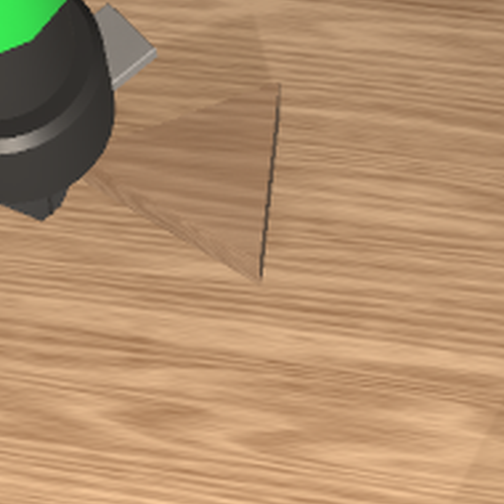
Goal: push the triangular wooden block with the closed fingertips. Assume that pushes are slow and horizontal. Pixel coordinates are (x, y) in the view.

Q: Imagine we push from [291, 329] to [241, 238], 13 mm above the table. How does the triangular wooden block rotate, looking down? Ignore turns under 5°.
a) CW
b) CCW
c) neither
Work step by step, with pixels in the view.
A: In the view, it goes mostly up.
The center of mass is at [206, 178].
The push's line passes through the center of mass.
Pushing up, through the center of mass, slides it with almost no turn.
Answer: c
